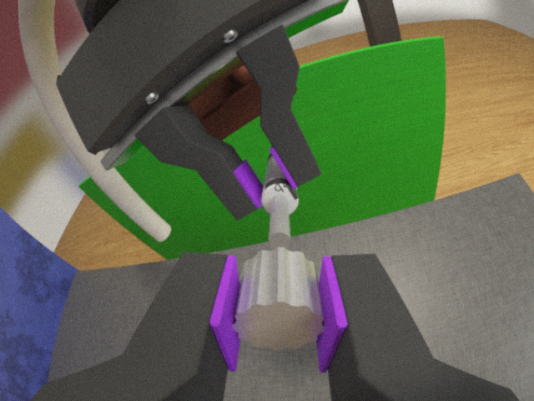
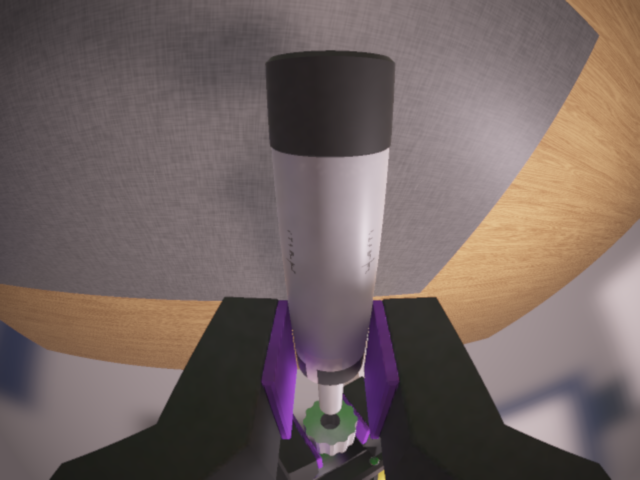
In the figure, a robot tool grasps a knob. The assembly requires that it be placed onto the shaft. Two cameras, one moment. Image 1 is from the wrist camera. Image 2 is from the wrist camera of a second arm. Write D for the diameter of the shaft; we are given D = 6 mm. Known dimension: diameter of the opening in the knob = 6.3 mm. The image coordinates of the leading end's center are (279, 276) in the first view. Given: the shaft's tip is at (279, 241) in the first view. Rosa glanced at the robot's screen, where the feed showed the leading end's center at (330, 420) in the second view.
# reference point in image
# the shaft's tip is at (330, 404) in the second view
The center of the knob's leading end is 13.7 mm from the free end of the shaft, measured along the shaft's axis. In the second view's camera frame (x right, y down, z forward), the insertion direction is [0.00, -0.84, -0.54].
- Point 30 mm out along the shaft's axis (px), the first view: (278, 338)
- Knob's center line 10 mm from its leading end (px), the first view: (278, 311)
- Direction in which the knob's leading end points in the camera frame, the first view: [0.02, -0.44, 0.90]
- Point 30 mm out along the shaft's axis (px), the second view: (330, 435)
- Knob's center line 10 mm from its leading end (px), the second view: (330, 430)
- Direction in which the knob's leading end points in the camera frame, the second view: [0.00, -0.84, -0.54]
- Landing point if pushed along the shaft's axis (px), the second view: (330, 404)
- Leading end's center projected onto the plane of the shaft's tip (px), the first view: (279, 241)
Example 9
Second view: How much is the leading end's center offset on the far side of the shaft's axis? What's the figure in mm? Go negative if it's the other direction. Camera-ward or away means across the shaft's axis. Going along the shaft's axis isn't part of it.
0.1
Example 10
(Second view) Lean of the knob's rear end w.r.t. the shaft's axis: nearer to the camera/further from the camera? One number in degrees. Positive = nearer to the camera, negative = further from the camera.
0
